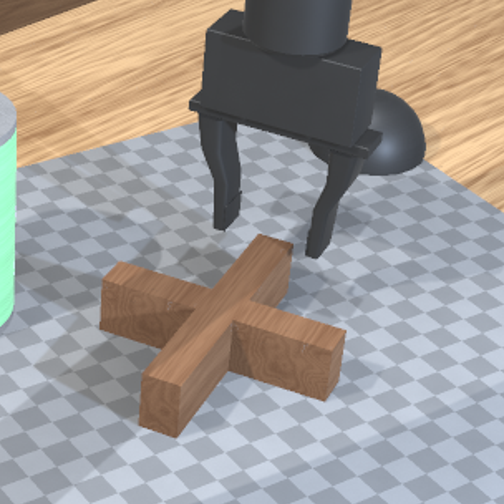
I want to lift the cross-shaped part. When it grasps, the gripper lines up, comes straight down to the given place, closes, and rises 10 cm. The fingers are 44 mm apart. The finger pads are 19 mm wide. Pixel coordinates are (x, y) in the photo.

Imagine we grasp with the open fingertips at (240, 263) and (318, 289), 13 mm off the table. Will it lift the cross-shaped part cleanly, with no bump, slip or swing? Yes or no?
Yes
